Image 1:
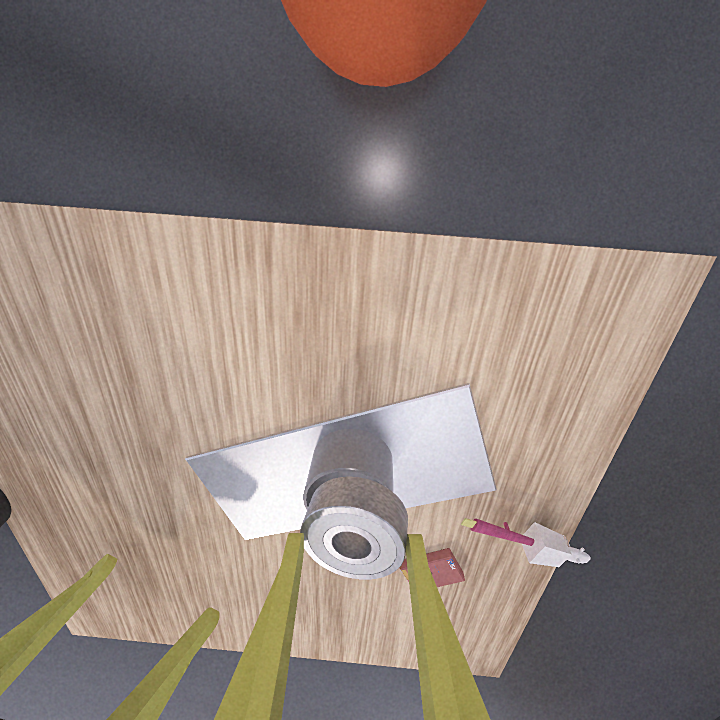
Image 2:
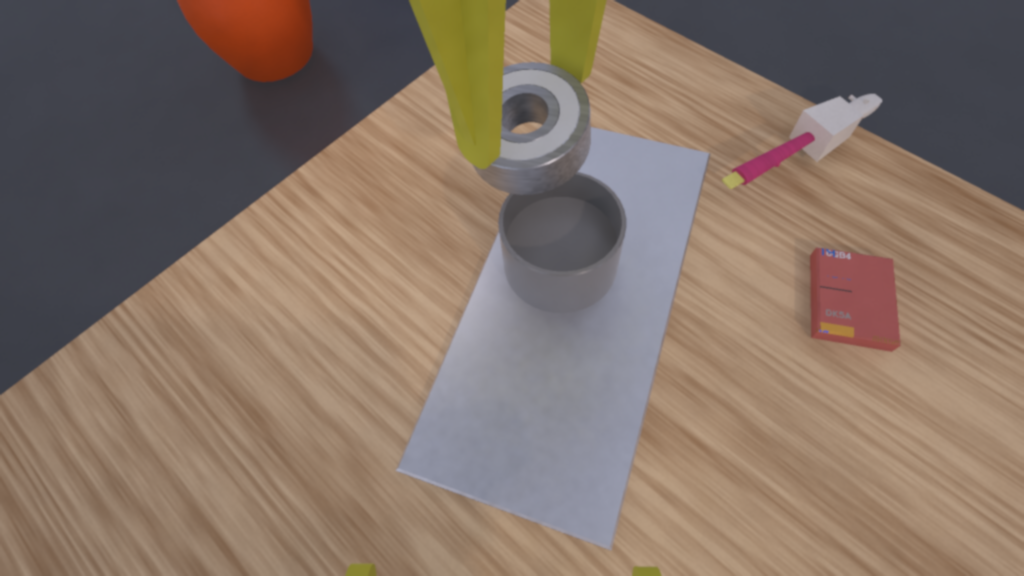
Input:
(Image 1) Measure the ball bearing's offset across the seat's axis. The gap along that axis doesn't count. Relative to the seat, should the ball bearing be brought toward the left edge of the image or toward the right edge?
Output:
It should be brought toward the left edge.
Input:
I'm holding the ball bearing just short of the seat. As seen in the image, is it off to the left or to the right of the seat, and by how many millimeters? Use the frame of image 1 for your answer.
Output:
To the right, 4 mm
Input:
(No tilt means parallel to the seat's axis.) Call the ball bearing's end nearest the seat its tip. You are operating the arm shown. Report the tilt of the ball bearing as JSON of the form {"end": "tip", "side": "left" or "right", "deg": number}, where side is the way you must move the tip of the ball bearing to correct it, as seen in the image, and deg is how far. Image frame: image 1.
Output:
{"end": "tip", "side": "left", "deg": 7}
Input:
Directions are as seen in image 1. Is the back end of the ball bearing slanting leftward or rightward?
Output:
It slants leftward.
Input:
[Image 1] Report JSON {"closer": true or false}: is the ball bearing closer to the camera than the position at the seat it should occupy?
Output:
{"closer": true}
